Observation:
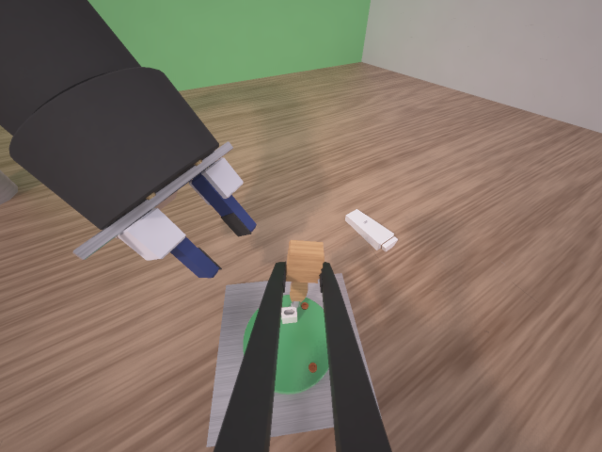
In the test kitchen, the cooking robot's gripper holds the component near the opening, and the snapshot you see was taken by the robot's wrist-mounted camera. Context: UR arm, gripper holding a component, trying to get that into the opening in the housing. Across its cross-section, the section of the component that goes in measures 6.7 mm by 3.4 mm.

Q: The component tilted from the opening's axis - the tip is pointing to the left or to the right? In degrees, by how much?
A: left, 7°
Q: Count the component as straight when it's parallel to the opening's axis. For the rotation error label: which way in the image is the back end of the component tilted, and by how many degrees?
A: Right, 7°
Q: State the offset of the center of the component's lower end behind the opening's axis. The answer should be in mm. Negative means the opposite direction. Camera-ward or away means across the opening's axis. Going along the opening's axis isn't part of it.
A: 4.1
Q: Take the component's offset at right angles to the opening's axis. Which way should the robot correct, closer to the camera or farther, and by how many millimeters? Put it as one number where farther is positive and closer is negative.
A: -4.1 mm
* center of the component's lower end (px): (295, 305)
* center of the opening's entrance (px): (289, 311)
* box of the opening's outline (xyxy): [284, 308, 294, 314]
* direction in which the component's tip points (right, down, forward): [-0.11, 0.69, 0.71]
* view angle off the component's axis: 26°
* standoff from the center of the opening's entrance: 0.9 mm
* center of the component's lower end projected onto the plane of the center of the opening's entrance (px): (295, 305)
